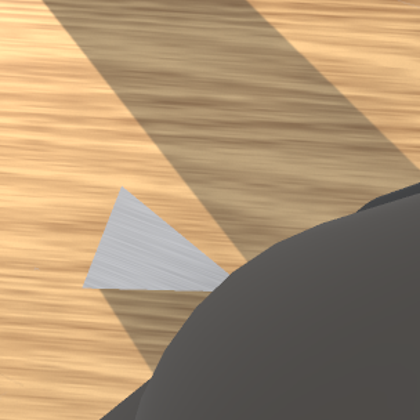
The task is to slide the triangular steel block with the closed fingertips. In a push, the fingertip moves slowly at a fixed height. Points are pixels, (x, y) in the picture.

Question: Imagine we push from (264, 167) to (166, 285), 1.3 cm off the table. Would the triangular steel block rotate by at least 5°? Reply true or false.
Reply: true
